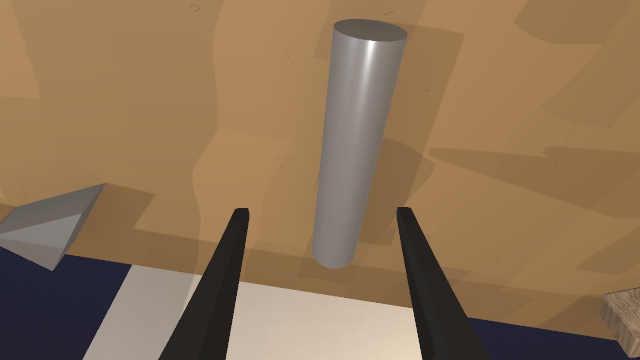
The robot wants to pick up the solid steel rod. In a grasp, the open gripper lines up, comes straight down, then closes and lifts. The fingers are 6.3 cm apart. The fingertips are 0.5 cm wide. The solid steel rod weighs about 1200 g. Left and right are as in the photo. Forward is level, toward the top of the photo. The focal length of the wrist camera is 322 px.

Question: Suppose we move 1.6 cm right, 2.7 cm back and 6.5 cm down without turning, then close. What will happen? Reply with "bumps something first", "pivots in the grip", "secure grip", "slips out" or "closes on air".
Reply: secure grip
